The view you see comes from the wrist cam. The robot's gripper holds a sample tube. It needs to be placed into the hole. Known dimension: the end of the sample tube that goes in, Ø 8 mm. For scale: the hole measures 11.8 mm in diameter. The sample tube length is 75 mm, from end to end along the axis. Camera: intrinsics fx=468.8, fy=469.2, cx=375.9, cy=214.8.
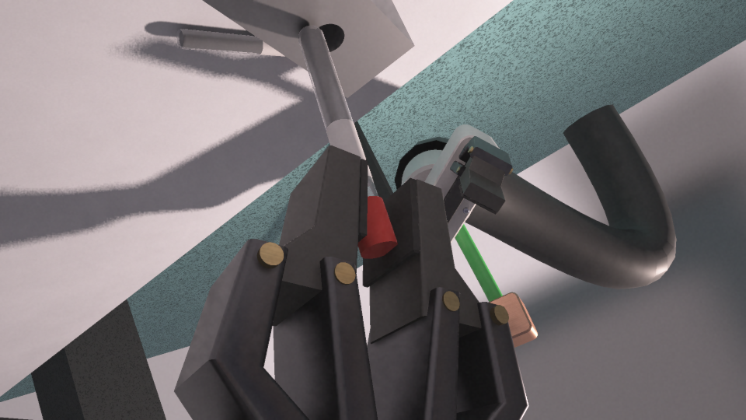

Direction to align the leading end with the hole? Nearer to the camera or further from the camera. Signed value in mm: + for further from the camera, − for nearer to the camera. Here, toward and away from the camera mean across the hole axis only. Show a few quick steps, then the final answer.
Leading end at (310, 34), hole at (327, 38)
Gap along the axis ≈ 1.3 mm
Pushed straight in, it lands at (309, 31)
Its miss has a component of 13.2 px nearer to the camera
Scale that way ≈ 2.44 px/mm
Offset = 13.2 / 2.44 = 5.4 mm
Final answer: 5.4
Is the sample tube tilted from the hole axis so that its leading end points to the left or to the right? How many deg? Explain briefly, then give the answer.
Leading end at (310, 34)
50 mm back along its center line: (352, 166)
If it were straight, that would be at (358, 163)
The difference has a component of 6.6 px to the left
At about 3.71 px/mm, that's 6.6 / 3.71 = 1.8 mm
Its rear end leans asin(1.8 / 50) = 2° that way, so its leading end points to the right
Final answer: 2° right
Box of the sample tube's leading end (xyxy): [298, 25, 321, 43]
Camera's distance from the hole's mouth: 16.3 cm
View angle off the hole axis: 44°
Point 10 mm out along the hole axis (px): (335, 61)
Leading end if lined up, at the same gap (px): (328, 41)
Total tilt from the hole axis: 2°
